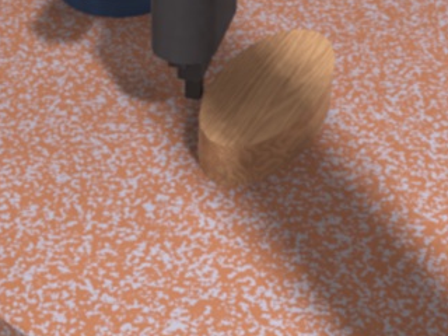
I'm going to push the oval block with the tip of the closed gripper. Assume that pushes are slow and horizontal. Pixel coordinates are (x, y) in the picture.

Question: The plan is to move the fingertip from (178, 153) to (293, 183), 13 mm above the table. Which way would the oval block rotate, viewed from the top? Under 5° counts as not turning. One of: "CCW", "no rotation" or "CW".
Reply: CCW
